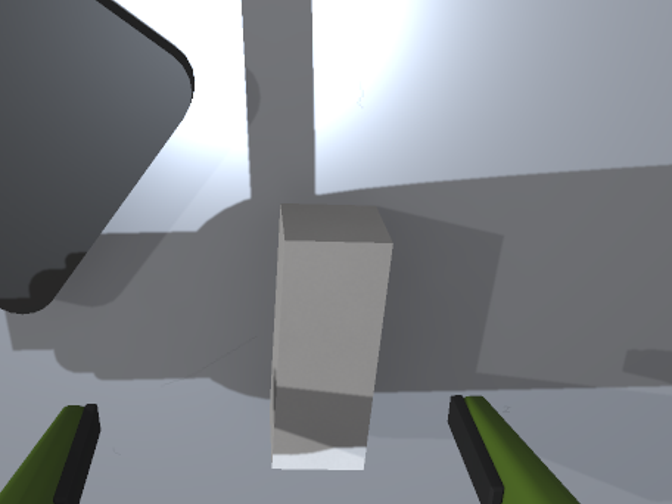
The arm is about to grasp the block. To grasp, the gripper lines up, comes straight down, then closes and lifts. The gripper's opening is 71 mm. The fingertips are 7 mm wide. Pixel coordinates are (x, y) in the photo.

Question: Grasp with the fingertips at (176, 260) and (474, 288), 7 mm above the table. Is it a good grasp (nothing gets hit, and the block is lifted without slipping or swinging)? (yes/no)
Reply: yes
